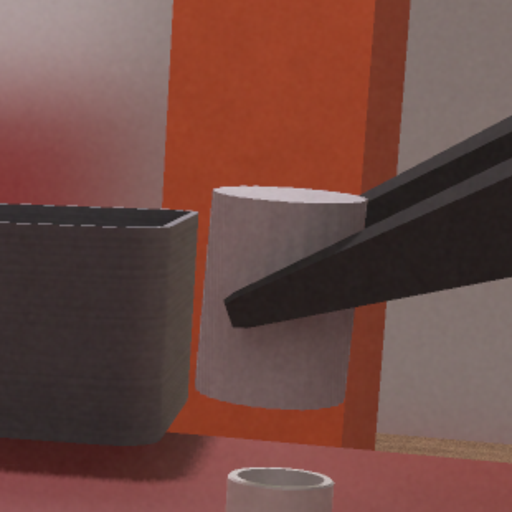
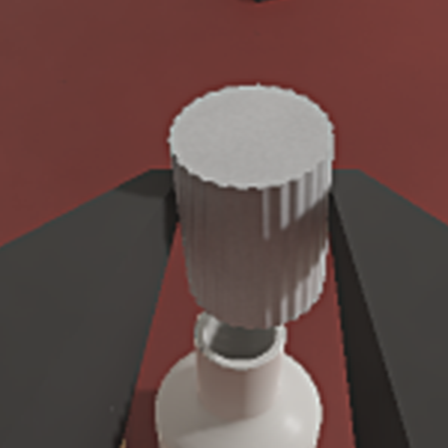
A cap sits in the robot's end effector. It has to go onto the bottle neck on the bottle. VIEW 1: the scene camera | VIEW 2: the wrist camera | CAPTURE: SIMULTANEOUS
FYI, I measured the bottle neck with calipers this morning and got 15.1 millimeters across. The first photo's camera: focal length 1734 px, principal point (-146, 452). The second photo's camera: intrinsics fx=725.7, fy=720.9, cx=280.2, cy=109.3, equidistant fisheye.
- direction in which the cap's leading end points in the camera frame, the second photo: [0.00, 0.80, 0.60]
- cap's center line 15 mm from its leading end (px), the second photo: (253, 207)
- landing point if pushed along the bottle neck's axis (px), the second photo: (253, 320)
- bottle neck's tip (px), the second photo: (239, 330)
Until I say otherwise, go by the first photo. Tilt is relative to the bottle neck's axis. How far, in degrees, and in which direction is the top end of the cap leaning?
2° to the right
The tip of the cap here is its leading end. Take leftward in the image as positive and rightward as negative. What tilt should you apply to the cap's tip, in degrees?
-2°
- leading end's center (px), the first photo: (268, 393)
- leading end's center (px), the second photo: (256, 274)
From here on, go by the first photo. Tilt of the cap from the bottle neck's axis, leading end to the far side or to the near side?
far side
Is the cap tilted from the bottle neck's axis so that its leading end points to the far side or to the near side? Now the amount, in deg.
3 degrees to the far side
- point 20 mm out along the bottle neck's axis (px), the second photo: (241, 249)
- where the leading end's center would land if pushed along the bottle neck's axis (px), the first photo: (263, 473)
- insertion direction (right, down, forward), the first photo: [-0.02, 0.98, 0.19]
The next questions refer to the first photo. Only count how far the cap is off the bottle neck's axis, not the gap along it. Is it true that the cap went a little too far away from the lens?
Yes
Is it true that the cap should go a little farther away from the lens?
No
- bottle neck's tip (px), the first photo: (280, 477)
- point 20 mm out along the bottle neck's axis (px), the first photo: (290, 340)
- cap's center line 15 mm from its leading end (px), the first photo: (279, 290)
